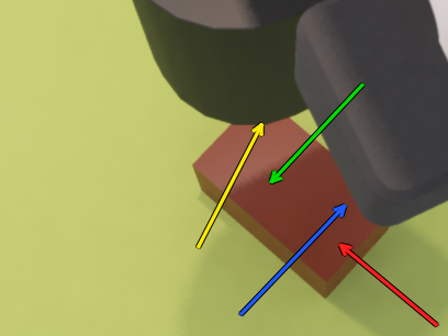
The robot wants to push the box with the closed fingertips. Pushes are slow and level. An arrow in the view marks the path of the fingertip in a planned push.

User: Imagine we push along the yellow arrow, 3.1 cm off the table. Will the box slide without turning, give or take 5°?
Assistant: No.
